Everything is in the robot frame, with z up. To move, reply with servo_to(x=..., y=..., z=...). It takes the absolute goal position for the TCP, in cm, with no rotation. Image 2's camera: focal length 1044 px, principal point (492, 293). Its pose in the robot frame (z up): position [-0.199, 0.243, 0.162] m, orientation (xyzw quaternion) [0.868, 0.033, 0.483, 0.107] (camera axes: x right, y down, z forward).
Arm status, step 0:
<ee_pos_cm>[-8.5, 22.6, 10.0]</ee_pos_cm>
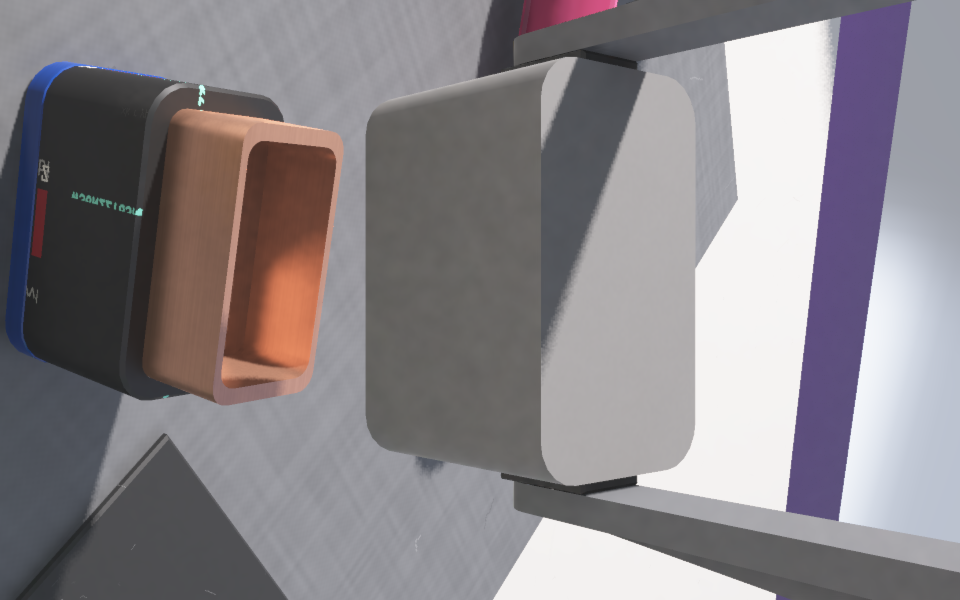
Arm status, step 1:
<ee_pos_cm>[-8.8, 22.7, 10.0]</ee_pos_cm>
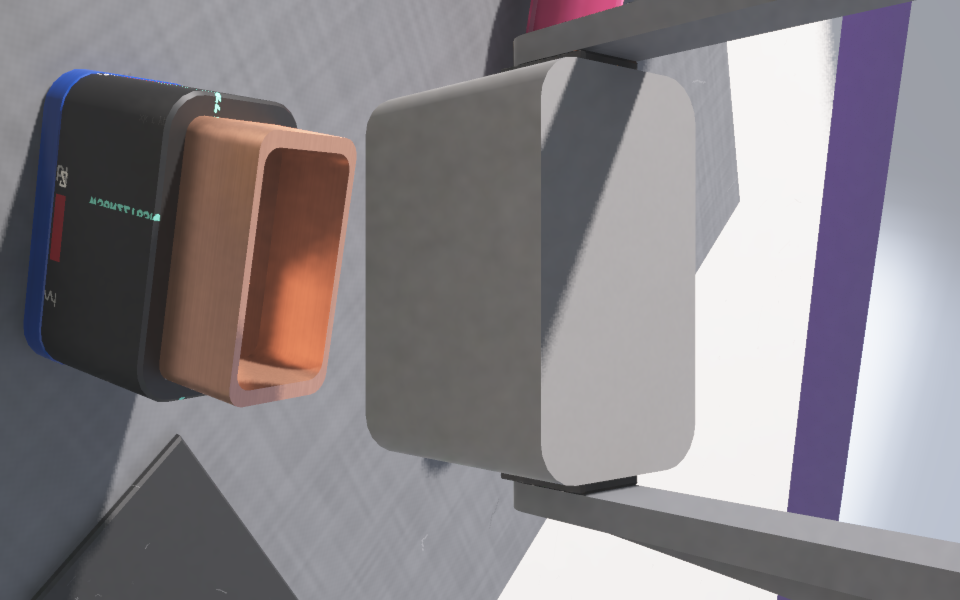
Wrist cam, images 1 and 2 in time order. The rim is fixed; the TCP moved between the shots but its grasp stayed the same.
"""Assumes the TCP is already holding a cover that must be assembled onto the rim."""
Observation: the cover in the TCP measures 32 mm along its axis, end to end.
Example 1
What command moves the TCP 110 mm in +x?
servo_to(x=2.2, y=22.7, z=10.0)

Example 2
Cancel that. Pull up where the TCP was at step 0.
[-8.5, 22.6, 10.0]
